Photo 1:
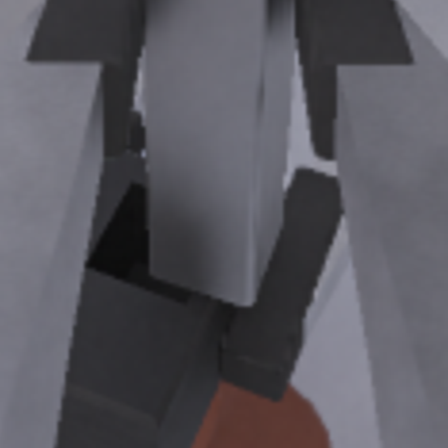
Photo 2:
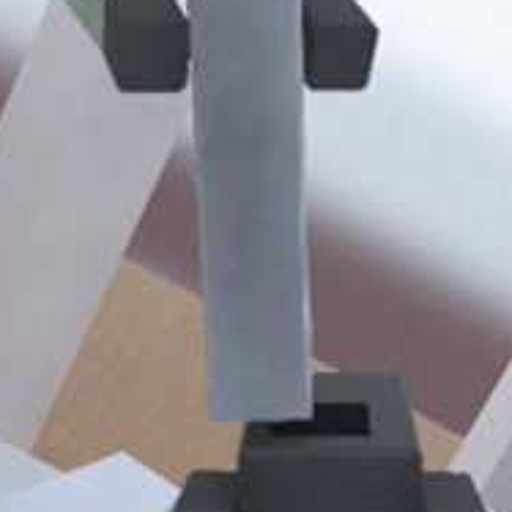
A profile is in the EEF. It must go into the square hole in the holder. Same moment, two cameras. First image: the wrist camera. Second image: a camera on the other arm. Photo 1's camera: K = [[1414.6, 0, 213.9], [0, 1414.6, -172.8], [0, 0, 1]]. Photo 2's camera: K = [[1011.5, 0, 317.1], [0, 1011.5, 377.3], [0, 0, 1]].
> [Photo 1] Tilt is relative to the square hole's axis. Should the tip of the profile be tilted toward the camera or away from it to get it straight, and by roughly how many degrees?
Toward the camera, 2.3°
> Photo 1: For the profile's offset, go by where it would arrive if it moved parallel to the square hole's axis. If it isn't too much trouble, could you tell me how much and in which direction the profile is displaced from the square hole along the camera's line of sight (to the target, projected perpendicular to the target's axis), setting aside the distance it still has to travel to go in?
2.8 mm toward the camera
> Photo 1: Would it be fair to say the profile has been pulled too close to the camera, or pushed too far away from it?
pulled
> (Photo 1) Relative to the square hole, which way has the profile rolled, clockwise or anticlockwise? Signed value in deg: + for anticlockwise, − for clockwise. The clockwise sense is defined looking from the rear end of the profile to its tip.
3.3
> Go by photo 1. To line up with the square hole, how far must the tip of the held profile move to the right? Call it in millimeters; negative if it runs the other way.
-8.3
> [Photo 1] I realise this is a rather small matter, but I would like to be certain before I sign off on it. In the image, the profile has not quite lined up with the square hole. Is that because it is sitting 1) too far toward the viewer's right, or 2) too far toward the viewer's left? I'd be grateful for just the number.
1
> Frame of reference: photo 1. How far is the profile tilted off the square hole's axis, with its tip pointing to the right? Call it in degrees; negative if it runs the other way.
-0.6
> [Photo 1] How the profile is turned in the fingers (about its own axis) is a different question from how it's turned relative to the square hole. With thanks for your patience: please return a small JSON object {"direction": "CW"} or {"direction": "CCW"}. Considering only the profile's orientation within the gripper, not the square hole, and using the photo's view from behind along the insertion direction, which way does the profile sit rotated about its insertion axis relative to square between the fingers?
{"direction": "CW"}
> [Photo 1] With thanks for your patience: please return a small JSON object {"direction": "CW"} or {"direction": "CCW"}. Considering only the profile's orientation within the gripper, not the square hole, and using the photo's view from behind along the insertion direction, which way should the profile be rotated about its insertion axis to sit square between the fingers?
{"direction": "CCW"}
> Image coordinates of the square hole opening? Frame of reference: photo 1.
x=157, y=240
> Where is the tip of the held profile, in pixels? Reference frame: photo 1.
x=217, y=246
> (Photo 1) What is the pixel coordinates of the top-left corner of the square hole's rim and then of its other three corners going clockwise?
x=131, y=181, x=230, y=216, x=186, y=305, x=83, y=266
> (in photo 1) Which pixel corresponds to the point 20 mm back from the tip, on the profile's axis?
x=219, y=160
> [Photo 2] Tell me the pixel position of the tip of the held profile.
x=261, y=405
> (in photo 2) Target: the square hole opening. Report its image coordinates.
x=319, y=418
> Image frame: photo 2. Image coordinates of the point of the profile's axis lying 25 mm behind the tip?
x=254, y=240
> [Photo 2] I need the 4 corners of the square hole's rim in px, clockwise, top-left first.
x=270, y=401, x=368, y=402, x=372, y=436, x=264, y=435
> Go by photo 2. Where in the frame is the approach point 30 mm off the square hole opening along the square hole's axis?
x=319, y=222
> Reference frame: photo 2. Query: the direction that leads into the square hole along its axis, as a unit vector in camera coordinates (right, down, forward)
[0.00, 0.96, 0.29]
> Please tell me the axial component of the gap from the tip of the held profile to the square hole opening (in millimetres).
2.3
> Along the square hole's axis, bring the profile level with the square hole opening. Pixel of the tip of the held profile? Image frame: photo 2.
x=261, y=420
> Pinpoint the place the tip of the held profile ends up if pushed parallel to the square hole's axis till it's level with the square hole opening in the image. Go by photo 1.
x=217, y=256
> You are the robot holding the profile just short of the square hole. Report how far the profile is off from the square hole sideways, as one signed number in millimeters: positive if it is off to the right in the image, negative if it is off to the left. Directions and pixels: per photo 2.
-8.7 mm
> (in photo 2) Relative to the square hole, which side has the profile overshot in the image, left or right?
Left
